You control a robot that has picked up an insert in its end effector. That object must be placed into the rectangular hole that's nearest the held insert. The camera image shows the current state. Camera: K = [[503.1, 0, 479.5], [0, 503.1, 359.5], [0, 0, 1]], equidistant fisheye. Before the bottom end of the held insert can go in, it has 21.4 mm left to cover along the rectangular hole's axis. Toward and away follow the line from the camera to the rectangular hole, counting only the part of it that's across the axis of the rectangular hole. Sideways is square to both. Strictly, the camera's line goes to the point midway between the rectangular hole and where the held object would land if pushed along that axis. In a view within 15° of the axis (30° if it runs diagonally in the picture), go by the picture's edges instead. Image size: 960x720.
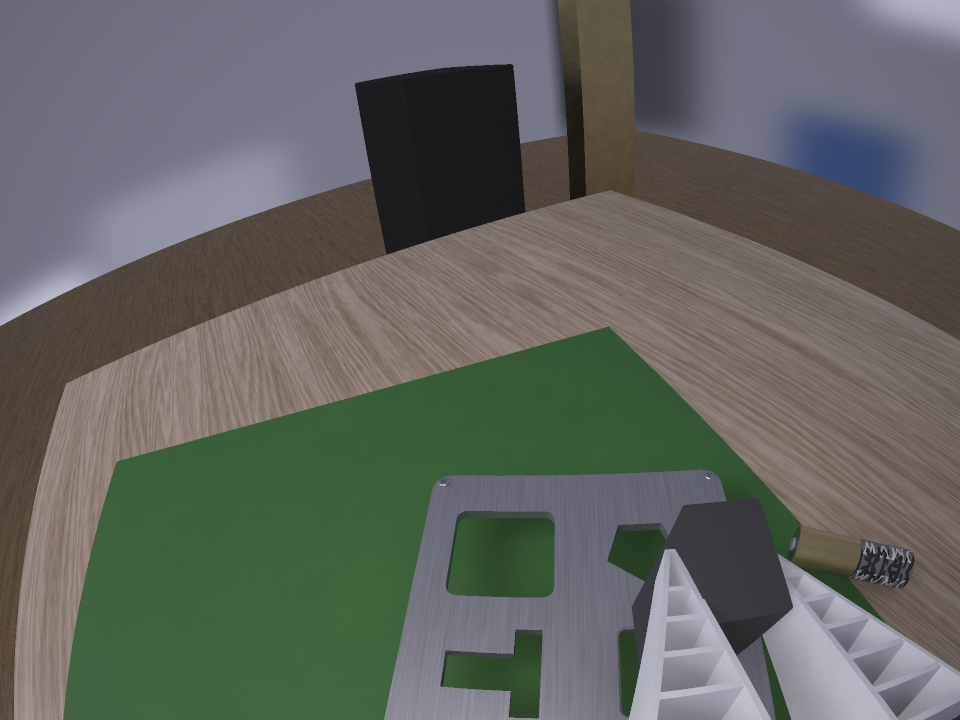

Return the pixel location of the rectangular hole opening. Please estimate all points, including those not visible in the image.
(655, 668)
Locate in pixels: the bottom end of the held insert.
(667, 642)
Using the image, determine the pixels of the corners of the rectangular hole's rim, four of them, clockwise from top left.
(618, 628), (684, 624), (694, 709), (622, 716)
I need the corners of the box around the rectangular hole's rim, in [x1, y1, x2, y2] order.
[618, 624, 694, 716]
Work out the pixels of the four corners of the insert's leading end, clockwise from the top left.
(631, 604), (690, 598), (704, 681), (641, 690)
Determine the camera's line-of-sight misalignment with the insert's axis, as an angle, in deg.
23
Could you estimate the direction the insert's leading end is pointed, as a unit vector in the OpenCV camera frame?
[0.05, 0.76, 0.65]
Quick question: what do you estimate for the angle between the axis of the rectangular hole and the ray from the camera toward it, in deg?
22
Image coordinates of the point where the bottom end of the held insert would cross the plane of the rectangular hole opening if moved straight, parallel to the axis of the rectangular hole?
(656, 663)
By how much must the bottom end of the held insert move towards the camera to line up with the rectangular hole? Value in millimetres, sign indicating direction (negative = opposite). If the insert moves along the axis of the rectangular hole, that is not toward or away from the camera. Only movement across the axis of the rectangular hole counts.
2.5
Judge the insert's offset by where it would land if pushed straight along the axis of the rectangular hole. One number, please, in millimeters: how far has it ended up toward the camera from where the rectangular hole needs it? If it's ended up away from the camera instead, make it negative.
-2.5 mm
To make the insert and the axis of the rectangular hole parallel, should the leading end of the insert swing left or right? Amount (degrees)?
6° right
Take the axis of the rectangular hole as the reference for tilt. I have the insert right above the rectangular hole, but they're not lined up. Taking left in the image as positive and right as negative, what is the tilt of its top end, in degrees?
-6°
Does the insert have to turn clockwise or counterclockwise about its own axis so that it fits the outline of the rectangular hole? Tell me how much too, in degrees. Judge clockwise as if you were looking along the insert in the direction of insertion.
4° clockwise
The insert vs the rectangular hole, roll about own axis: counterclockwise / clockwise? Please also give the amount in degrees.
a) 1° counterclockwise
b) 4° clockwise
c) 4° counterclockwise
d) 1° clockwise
c
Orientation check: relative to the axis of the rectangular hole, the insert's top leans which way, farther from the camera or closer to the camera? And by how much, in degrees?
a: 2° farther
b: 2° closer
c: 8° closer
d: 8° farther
b
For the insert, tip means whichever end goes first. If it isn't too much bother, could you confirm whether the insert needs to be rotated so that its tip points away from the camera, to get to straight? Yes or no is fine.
No
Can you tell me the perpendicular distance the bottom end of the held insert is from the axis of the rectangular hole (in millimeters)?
2.6
